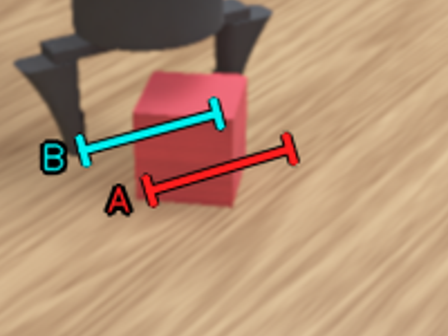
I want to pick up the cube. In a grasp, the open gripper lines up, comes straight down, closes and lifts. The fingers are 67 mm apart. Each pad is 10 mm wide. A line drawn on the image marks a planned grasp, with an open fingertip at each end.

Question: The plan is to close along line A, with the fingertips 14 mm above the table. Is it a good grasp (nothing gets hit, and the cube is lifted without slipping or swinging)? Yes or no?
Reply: No
